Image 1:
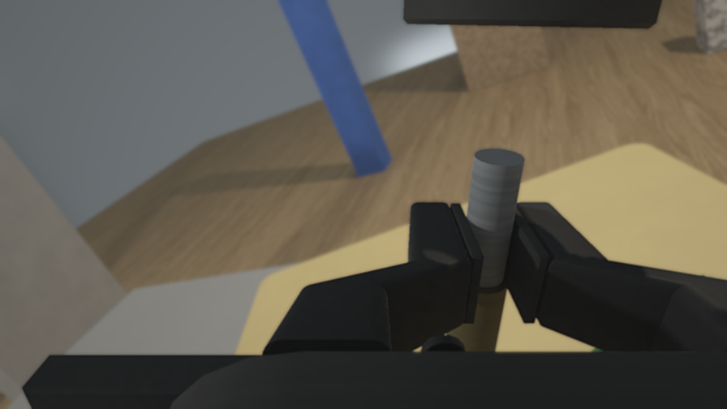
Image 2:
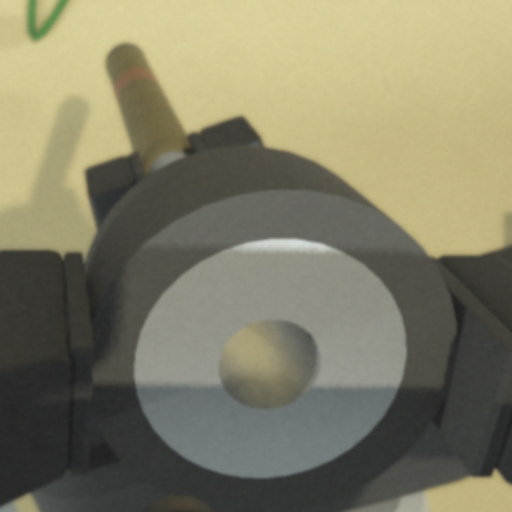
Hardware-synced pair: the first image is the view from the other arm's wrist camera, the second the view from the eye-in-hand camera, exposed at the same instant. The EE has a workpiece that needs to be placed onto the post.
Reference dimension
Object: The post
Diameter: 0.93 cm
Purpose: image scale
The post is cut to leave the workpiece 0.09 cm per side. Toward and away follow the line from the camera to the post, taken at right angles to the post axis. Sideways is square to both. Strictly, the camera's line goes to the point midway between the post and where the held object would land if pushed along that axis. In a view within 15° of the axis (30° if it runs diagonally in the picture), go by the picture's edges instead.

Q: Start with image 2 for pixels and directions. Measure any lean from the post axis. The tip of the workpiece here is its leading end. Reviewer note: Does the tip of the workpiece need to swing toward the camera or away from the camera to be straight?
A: The tip needs to swing 5° toward the camera.

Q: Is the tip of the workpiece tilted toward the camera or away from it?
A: away

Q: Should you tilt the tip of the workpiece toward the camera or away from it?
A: toward

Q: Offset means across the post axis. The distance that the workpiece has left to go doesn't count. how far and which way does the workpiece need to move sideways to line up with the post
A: 1.1 mm left

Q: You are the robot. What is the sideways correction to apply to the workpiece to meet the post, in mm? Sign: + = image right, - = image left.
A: -1.1 mm

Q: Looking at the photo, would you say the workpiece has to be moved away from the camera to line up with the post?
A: Yes

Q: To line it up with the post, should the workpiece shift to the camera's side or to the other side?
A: the other side
